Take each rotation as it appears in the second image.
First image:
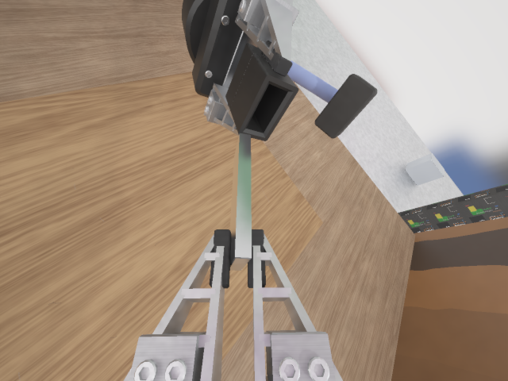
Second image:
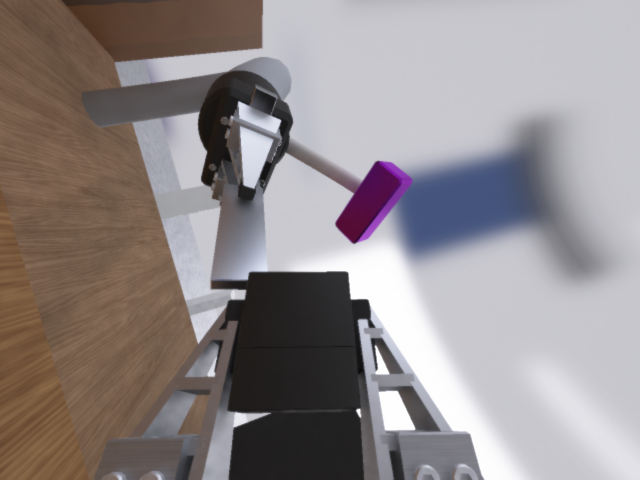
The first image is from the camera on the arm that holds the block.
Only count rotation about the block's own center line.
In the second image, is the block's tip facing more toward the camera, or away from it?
toward

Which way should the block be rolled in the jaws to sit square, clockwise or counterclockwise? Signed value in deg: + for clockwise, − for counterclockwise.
12

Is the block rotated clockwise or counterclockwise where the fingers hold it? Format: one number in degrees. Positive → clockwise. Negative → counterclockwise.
-12
